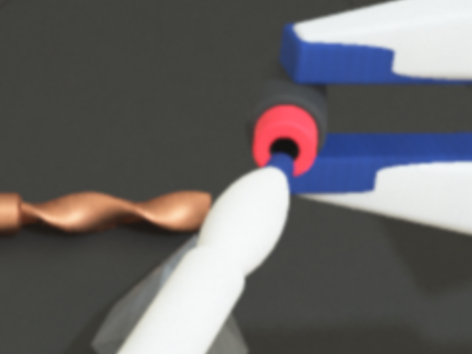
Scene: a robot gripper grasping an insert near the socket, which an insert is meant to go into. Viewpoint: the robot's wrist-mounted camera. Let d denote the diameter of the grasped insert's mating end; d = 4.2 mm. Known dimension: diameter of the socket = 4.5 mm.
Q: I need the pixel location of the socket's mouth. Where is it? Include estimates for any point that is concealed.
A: (284, 150)
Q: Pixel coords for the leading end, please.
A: (281, 165)
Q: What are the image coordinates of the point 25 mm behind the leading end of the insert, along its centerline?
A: (232, 243)
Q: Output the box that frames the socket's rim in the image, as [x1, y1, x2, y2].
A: [268, 136, 300, 164]
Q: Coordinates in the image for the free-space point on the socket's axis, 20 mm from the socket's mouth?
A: (279, 211)
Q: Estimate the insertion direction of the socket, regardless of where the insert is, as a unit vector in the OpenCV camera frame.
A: [0.17, -0.44, 0.89]
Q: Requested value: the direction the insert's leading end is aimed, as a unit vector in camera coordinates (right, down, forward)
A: [0.37, -0.41, 0.83]
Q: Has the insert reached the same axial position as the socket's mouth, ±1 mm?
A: No
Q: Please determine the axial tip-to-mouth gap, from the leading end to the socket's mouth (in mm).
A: 7.3
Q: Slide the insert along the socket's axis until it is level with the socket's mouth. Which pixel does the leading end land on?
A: (283, 145)
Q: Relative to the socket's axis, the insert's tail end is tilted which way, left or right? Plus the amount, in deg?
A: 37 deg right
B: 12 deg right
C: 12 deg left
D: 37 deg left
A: C
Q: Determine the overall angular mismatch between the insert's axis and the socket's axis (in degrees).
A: 12
